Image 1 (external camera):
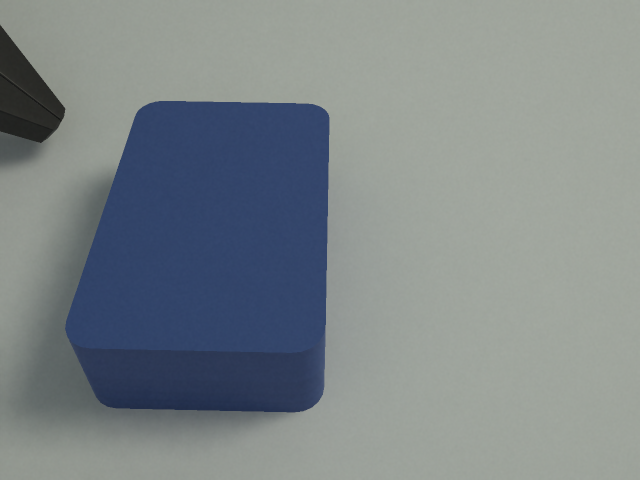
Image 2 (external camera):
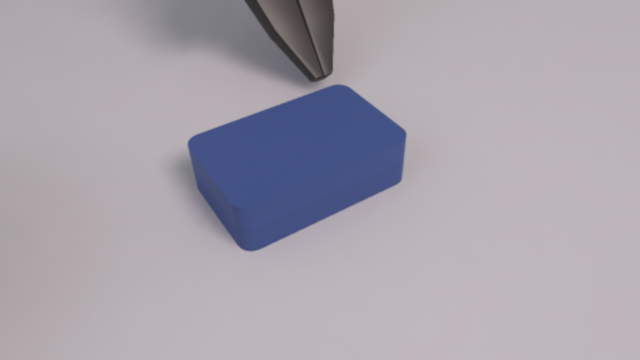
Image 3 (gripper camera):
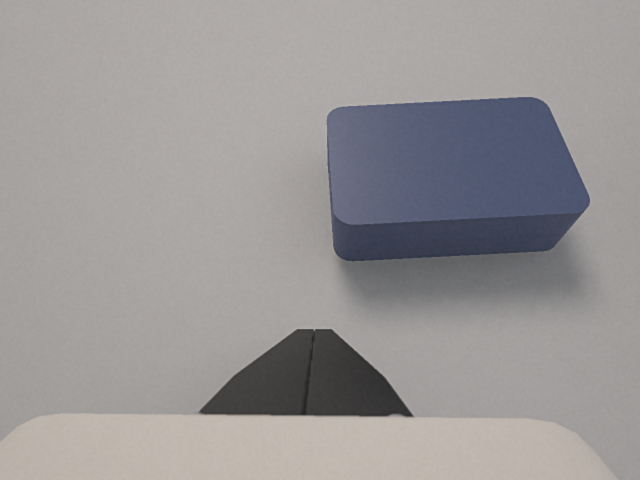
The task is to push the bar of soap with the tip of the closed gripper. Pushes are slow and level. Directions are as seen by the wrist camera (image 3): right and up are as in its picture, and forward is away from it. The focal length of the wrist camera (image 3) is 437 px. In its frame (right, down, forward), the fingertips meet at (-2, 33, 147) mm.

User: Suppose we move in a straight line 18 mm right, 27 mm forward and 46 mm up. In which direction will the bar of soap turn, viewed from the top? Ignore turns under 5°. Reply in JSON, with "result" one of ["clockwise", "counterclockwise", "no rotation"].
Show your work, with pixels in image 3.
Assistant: The push goes from (314, 339) to (359, 207).
In image 3, it goes mostly up.
The center of mass is at (441, 177). Projected to the push's height, it's at (438, 184).
The push's line passes left of the center of mass.
Pushing up, left of the center of mass, turns it clockwise.
Answer: {"result": "clockwise"}

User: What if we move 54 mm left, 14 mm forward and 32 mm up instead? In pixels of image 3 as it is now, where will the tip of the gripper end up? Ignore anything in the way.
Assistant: (168, 244)

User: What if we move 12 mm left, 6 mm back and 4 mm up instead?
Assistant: (276, 332)
